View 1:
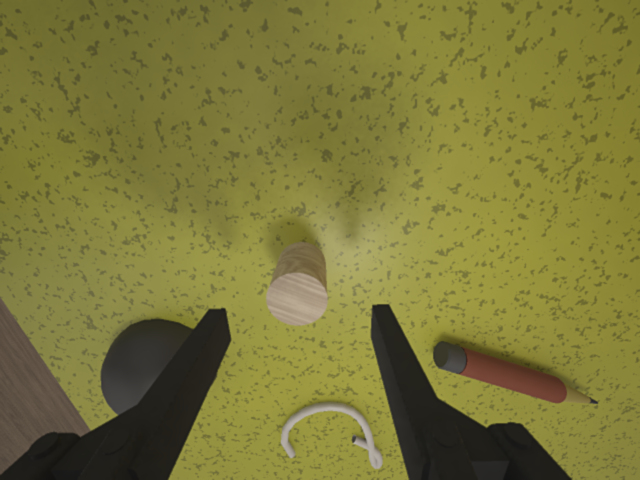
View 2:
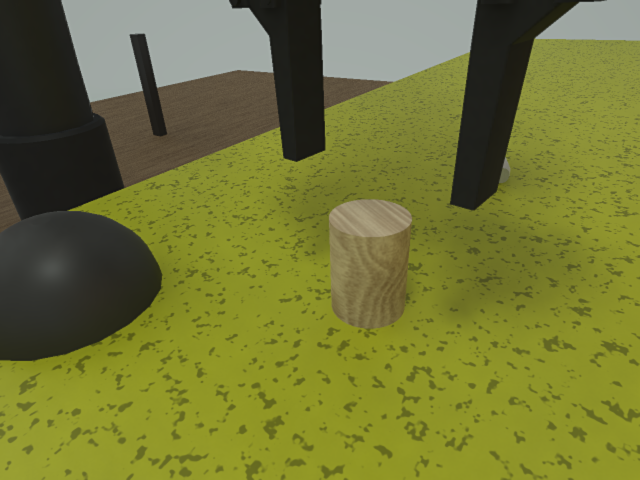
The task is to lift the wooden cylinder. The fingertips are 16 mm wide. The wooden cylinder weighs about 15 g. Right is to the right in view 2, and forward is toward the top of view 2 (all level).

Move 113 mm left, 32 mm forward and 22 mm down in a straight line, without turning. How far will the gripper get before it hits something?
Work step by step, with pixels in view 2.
Path of the gripper's tip: (377, 172) to (99, 202)
Height above the table: 56 mm to 34 mm
Nothing is in the way.
Answer: All the way
